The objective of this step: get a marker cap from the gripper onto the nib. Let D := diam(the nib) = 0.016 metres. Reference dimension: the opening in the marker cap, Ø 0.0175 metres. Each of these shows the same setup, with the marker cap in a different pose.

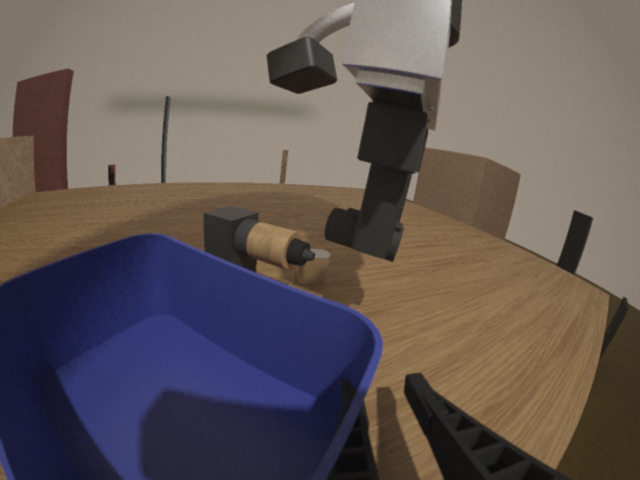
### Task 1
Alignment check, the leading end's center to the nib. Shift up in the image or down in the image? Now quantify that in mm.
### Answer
Down, 22.3 mm

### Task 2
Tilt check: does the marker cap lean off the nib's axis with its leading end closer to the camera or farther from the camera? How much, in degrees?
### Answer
Closer, 1°

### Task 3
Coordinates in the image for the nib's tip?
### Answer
(313, 257)

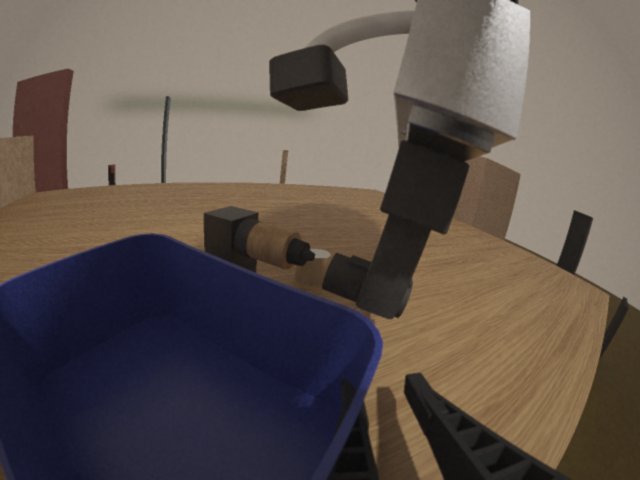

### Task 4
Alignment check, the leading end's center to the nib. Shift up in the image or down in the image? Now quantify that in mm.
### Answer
Up, 4.8 mm

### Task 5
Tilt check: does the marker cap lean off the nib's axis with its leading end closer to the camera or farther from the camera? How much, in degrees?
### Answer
Closer, 7°

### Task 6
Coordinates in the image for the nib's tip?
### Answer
(313, 257)

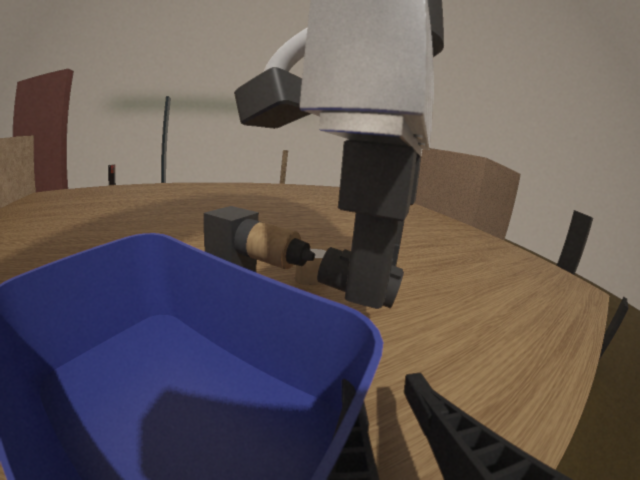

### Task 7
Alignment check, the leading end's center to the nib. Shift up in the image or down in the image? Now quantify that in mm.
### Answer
Up, 2.2 mm

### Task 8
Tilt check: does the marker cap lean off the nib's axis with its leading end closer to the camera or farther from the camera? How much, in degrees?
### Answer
Closer, 4°

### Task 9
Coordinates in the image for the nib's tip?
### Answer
(313, 257)

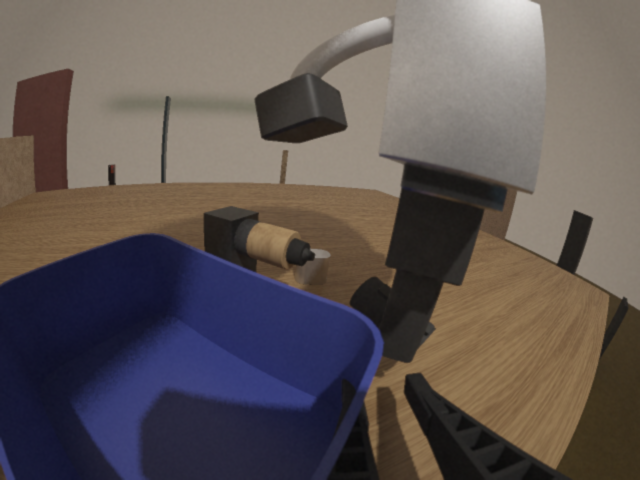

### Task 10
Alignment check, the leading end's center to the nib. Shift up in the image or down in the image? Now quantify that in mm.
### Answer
Up, 10.3 mm

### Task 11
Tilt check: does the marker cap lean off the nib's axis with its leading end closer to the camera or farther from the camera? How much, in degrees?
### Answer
Farther, 13°

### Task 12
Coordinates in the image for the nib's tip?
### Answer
(313, 257)

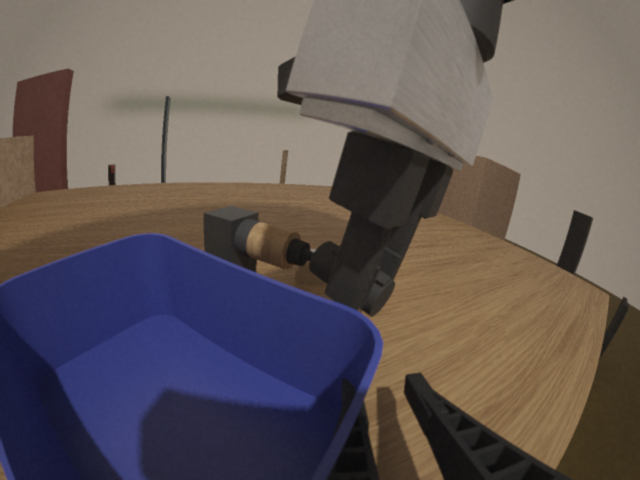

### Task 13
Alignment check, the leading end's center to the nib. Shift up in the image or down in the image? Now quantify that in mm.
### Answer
Down, 1.3 mm

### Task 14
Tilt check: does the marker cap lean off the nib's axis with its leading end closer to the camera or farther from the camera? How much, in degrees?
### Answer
Farther, 13°

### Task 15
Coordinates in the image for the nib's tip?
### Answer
(313, 257)

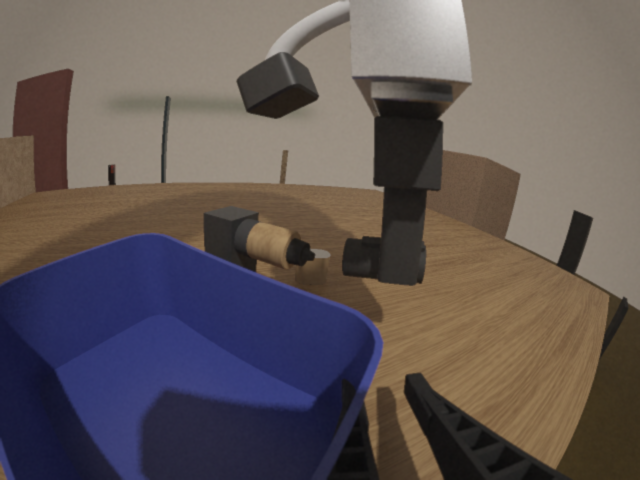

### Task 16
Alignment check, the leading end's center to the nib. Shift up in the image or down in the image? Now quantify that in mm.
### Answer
Down, 5.3 mm

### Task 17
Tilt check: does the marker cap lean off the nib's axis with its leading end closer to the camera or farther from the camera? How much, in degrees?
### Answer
Closer, 3°

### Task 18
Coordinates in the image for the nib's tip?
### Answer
(313, 257)

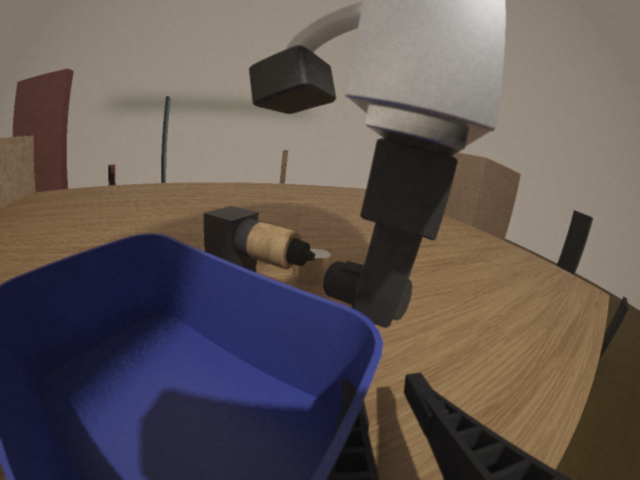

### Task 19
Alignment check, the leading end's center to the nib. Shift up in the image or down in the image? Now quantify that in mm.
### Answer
Up, 8.5 mm

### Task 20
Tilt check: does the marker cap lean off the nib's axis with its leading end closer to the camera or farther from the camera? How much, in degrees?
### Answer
Farther, 21°

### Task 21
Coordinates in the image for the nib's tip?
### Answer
(313, 257)

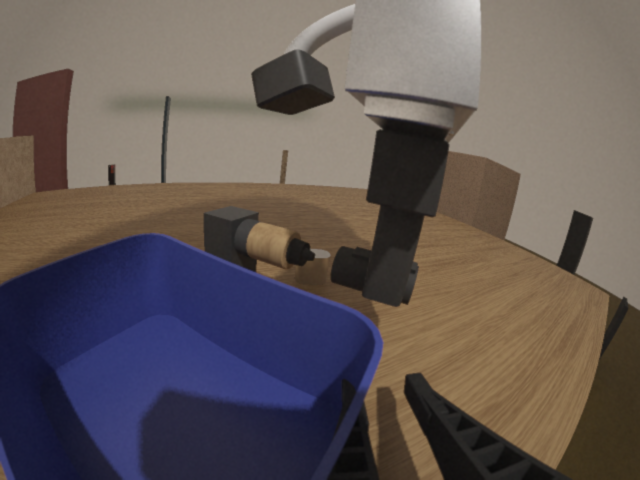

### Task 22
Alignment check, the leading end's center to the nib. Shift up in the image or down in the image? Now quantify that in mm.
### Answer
0.0 mm

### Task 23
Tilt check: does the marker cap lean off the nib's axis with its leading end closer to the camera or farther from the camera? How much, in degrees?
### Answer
0°

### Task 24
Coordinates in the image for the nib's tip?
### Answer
(313, 257)
